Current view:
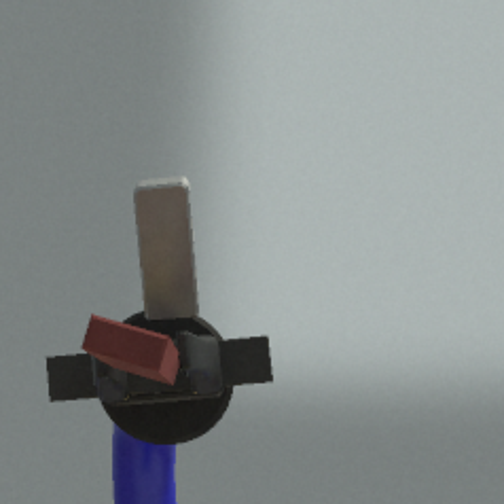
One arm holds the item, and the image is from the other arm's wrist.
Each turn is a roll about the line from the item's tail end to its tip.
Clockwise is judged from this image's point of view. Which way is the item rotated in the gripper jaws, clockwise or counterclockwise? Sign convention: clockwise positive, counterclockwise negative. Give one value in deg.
22
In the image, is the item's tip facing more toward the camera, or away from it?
toward
